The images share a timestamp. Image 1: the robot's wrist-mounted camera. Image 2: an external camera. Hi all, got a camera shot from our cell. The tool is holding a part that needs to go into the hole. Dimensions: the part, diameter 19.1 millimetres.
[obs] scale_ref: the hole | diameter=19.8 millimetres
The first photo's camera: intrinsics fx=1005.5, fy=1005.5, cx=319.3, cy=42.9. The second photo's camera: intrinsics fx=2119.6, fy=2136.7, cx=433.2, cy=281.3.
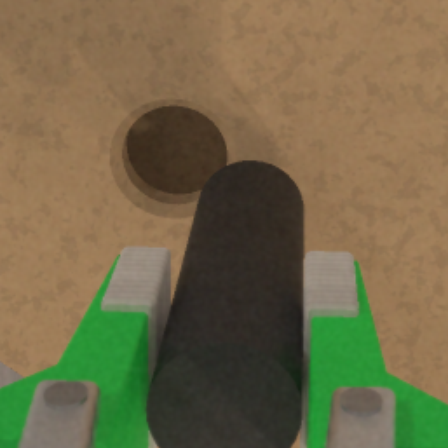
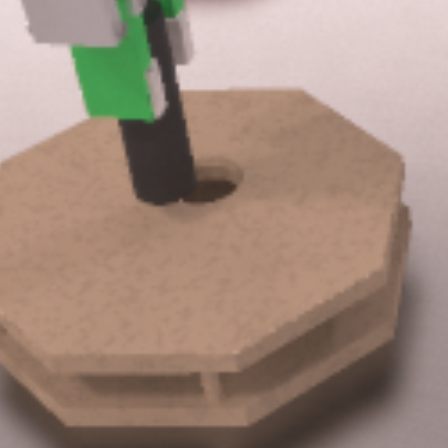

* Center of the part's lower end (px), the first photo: (250, 210)
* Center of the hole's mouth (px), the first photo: (173, 159)
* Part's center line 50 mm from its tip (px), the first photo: (230, 367)
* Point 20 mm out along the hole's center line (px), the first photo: (158, 203)
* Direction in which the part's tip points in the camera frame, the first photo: [-0.01, -0.25, 0.97]
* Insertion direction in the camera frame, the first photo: [-0.01, -0.25, 0.97]
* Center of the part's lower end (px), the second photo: (165, 185)
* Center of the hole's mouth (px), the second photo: (204, 179)
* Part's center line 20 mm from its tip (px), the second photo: (154, 130)
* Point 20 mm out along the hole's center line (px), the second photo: (193, 125)
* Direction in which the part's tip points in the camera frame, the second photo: [0.09, 0.77, 0.63]
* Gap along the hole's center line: 9 mm
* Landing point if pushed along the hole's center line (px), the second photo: (170, 208)
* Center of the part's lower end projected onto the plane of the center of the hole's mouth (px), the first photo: (253, 191)

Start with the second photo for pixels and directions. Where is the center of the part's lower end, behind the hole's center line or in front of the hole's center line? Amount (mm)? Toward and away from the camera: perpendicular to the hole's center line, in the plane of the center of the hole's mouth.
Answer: In front, 11 mm

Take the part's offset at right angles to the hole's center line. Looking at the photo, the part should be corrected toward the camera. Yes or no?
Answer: No

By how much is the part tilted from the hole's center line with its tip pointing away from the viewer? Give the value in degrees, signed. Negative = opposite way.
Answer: 0

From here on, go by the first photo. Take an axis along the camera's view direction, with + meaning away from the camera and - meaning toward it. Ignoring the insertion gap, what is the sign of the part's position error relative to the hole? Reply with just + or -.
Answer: +
